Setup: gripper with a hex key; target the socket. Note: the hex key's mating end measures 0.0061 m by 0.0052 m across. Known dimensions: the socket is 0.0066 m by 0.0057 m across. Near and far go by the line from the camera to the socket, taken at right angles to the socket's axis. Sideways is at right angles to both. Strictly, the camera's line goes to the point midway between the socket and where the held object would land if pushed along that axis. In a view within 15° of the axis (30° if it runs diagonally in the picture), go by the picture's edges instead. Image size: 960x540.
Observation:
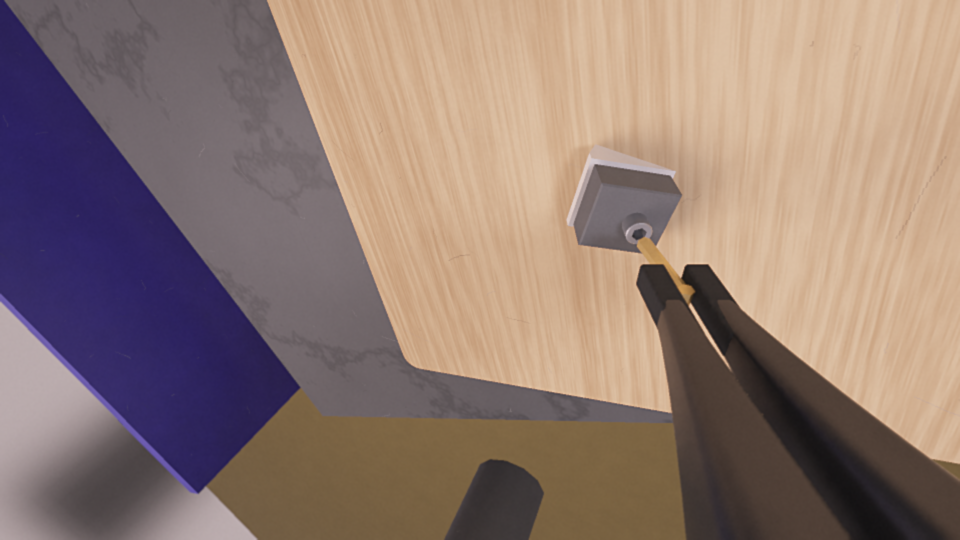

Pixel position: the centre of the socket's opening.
(639, 234)

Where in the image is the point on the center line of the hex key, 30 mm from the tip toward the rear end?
(679, 289)

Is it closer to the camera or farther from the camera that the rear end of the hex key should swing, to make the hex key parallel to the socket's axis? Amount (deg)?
Closer, 6°

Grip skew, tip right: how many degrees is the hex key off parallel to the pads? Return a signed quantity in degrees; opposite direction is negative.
-11

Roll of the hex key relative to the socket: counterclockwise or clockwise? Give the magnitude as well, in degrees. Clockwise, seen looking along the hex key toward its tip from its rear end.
Counterclockwise, 9°

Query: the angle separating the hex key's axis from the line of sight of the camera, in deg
47°

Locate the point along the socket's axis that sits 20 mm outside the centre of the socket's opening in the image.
(651, 263)

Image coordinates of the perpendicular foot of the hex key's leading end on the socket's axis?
(642, 242)

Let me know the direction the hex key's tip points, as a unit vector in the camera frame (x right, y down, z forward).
[-0.19, -0.65, 0.74]

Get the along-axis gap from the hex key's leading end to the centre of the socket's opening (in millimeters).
5.6 mm

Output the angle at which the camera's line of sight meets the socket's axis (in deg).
39°

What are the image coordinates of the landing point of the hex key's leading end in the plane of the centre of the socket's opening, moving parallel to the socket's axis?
(639, 234)

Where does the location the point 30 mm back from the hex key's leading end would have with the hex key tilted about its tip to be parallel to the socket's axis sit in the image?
(663, 290)

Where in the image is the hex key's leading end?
(643, 242)

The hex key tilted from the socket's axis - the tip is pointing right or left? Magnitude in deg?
Left, 10°
